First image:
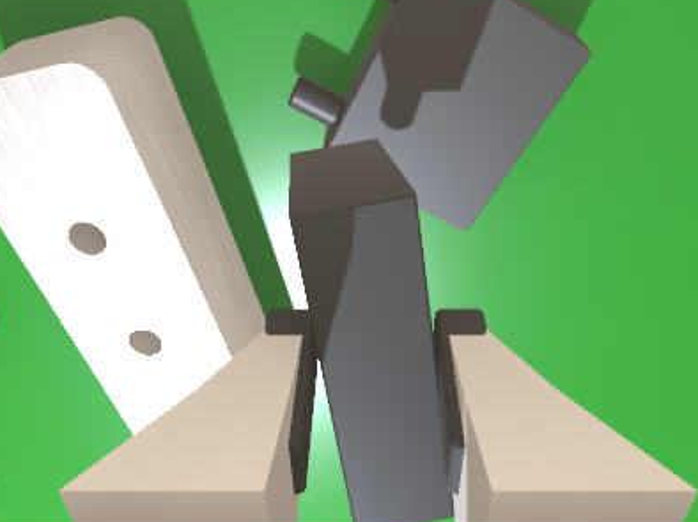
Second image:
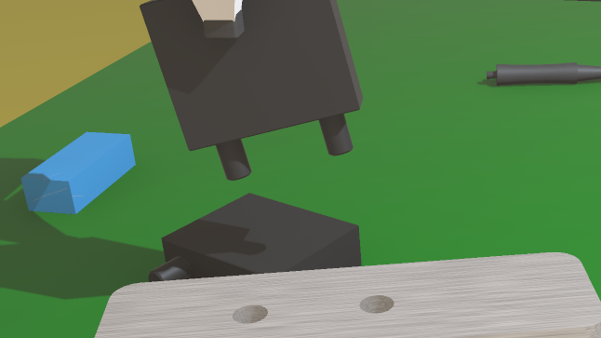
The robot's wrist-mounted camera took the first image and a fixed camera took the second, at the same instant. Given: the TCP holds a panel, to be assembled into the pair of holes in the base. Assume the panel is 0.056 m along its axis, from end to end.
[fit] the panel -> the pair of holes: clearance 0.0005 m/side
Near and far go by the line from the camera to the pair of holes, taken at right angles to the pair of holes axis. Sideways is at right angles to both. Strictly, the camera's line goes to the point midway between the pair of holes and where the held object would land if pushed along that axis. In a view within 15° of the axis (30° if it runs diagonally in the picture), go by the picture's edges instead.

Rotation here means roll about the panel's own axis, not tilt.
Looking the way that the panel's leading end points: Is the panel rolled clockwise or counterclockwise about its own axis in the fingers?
counterclockwise
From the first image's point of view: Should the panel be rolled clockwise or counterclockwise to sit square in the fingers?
clockwise
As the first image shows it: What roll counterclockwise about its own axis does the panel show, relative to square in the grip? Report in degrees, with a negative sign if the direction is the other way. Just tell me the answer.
9
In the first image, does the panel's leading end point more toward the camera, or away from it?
away
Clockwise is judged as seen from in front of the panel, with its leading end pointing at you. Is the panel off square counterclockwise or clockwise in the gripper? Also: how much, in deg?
clockwise, 9°
